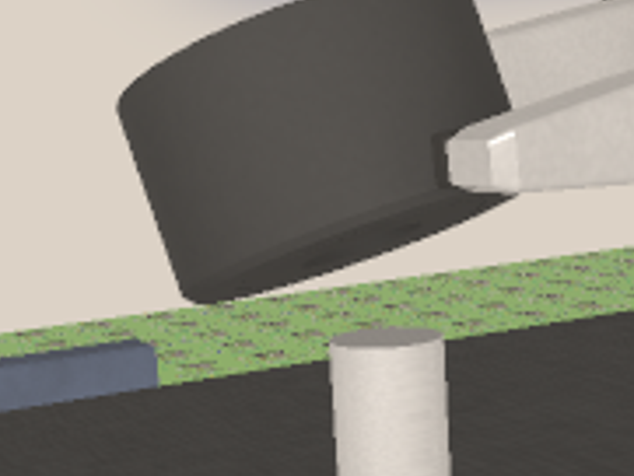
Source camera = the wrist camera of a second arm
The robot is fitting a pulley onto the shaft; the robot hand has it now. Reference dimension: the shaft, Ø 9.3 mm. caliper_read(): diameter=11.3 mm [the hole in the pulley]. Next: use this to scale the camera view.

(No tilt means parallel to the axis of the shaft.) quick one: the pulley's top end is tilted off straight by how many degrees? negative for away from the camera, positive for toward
-13°
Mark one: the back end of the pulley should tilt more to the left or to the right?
right
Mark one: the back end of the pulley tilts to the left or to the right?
left
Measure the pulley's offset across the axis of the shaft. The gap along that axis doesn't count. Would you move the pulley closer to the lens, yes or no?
Yes
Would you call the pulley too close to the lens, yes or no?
No
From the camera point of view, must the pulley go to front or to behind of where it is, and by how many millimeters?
To front, 8.7 mm
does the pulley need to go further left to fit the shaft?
no
